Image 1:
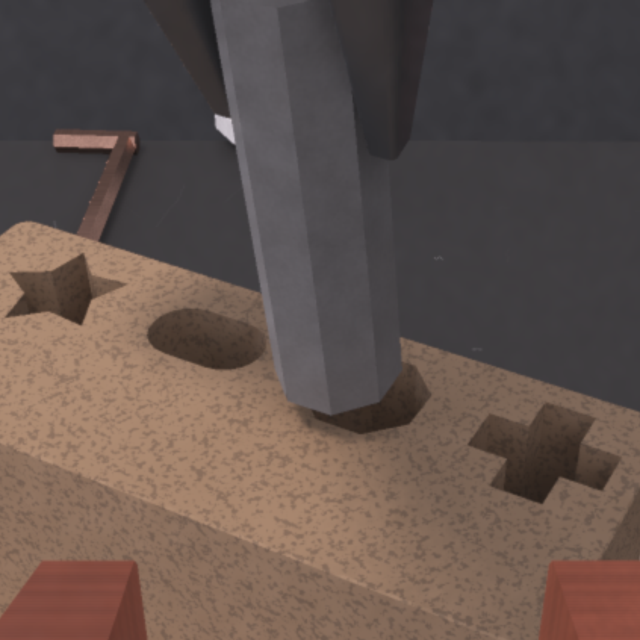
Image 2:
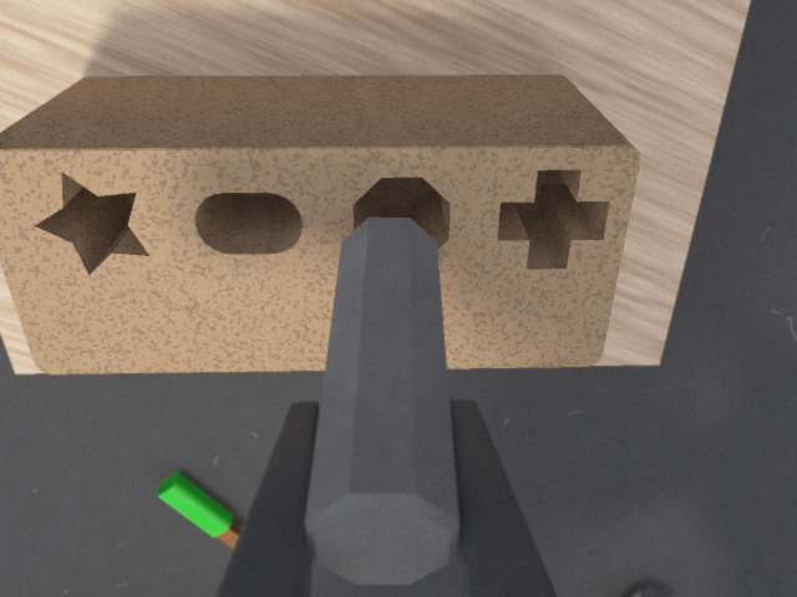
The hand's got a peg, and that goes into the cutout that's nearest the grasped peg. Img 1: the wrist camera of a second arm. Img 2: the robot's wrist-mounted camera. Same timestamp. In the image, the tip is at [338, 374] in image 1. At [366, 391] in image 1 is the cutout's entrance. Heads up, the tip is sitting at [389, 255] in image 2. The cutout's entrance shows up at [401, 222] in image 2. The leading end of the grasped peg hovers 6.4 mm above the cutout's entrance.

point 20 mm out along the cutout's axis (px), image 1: [366, 300]
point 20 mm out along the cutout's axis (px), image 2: [404, 264]
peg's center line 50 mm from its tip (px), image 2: [385, 418]
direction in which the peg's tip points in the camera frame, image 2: [0.00, -0.60, 0.80]
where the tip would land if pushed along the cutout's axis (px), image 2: [389, 242]
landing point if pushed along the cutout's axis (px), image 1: [339, 402]
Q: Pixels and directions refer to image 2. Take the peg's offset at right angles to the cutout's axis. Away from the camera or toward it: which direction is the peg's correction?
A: Toward the camera.
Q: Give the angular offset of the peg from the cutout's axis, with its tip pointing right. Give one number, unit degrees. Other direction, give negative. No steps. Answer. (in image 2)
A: 2
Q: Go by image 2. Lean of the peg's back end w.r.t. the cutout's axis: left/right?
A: left
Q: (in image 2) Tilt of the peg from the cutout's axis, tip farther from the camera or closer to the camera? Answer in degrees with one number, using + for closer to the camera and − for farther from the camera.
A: 6
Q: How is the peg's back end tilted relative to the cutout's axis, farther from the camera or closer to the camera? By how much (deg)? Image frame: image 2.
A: farther, 6°
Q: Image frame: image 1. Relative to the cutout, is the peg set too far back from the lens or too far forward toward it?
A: Too far forward toward the lens, 3.0 mm.
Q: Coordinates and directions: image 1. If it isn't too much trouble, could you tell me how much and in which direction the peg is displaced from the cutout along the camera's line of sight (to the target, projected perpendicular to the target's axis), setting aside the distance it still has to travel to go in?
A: 3.0 mm toward the camera
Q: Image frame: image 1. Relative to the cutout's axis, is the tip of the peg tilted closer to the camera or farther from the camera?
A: farther
